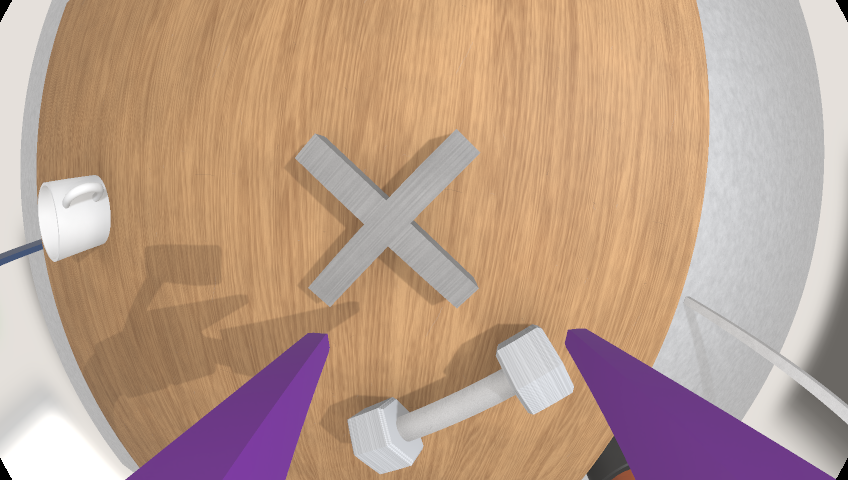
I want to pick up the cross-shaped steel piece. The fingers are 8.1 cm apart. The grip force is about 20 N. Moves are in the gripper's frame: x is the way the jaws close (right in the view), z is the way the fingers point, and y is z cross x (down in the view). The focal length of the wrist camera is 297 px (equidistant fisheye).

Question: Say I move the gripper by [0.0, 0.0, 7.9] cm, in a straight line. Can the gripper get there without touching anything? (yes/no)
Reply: yes

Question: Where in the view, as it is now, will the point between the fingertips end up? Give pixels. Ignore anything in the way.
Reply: [438, 266]

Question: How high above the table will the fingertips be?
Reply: 4.2 cm

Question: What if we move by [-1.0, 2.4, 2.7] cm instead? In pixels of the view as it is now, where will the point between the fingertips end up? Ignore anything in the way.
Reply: [421, 354]

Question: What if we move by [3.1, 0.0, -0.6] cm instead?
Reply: [547, 347]

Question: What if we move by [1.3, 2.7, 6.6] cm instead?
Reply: [462, 318]

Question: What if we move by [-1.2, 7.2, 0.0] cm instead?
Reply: [416, 466]

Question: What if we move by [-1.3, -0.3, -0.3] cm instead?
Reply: [411, 343]

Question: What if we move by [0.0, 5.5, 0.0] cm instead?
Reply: [444, 445]

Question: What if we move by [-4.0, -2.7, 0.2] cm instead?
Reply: [322, 262]

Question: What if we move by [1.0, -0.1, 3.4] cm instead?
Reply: [467, 297]
